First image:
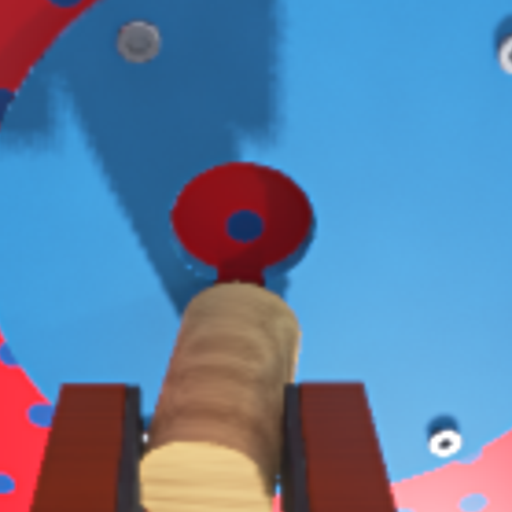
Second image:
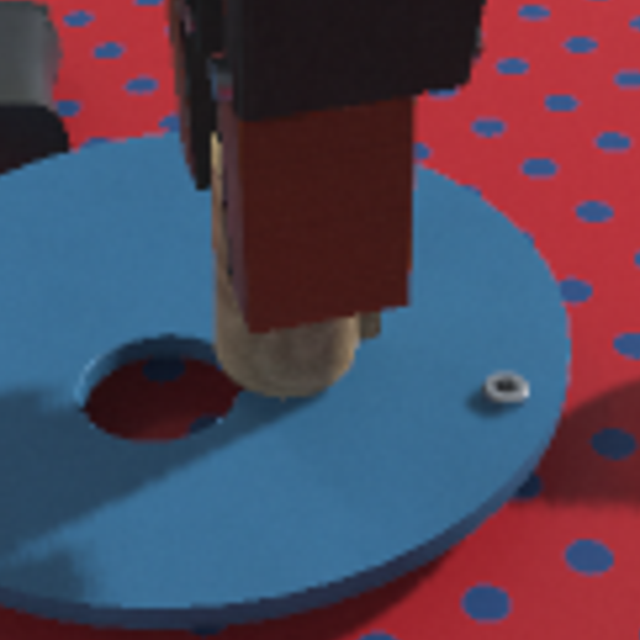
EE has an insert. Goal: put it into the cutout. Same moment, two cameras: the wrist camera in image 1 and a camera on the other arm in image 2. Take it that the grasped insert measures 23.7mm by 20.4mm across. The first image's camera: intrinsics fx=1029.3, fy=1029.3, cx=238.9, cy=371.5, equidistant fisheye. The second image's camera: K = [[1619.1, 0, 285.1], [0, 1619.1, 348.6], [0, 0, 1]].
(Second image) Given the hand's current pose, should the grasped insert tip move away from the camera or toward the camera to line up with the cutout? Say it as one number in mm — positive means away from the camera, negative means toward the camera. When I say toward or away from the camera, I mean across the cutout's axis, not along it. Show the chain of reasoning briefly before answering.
The second image: tip at (285,344), cutout at (159,385)
The first image: tip at (241,331), cutout at (242,226)
Let g be the gap along the axis, d the offset away from the second image's camera, and s the offset to the right in the second image
s ≈ 18.7 mm
In the second image it looks 3.8 mm out along the axis: 0.77 g + 0.64 d - 0.03 s = 3.8
In the first image it looks -1.0 mm across the axis (right is positive): 0.98 d - 0.21 s = -1.0
Solving: g = 3.2 mm, d = 3.0 mm
Answer: -3.0
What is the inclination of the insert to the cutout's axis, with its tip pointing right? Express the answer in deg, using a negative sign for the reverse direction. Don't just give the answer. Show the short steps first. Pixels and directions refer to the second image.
Tip at (285,344)
10 mm back along its center line: (286,296)
If it were straight, that would be at (282,289)
The difference has a component of 3.2 px right
At about 7.1 px/mm, that's 3.2 / 7.1 = 0.5 mm
Its rear end leans asin(0.5 / 10) = 3° that way, so its tip points left
Answer: -3
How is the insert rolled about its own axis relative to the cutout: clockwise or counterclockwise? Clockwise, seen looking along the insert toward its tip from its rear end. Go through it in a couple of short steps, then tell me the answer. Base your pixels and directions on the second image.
Across its tip, its midline runs from (206,361) to (362,326)
Matched to the cutout, that would run from (205,357) to (364,331)
So it's rolled about 4° counterclockwise
Answer: counterclockwise
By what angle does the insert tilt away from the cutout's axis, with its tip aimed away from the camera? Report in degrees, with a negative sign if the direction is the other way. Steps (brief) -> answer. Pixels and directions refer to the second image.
If it were straight, the insert would be seen about 51° from end-on
It's seen about 42° from end-on
Its rear end leans 51 - 42 = 9° toward the camera, so its tip points away from the camera
Answer: 9
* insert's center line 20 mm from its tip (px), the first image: (222,411)
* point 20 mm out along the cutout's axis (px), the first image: (245,299)
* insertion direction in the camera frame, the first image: [-0.02, -0.64, 0.76]
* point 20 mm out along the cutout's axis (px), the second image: (145,274)
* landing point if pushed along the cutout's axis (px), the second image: (286,361)
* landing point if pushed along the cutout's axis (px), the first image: (240,319)
